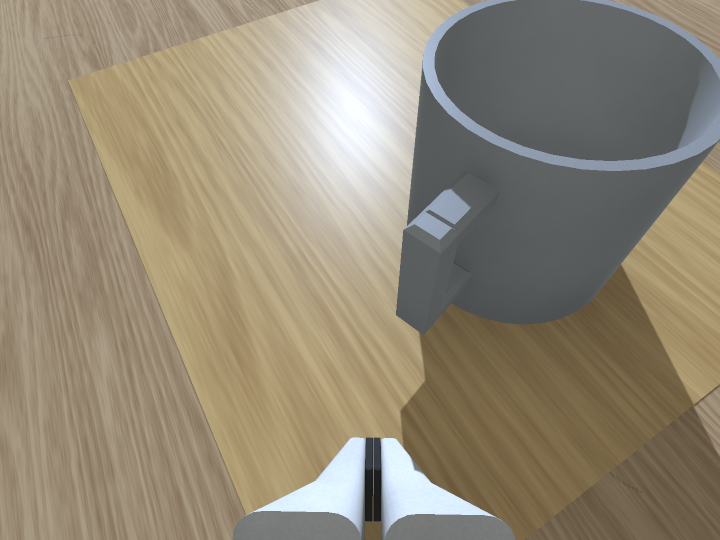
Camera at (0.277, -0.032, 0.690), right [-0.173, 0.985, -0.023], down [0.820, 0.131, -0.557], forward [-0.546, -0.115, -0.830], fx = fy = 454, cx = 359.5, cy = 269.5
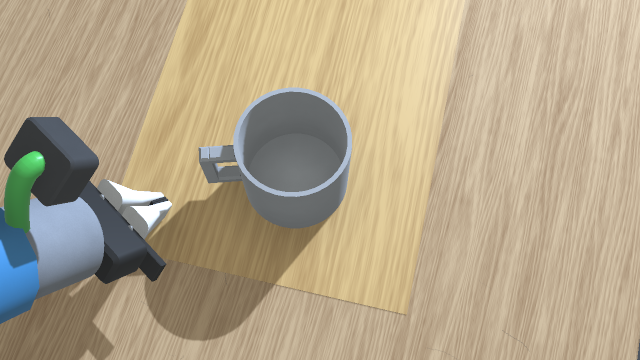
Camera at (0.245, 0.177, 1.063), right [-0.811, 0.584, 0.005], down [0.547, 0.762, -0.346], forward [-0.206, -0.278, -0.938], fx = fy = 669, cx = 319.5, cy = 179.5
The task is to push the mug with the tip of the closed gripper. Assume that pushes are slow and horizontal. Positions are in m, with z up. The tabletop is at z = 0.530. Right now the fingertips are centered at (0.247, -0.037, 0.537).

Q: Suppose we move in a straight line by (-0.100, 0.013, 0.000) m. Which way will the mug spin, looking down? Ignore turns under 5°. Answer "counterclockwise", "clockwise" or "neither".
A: clockwise
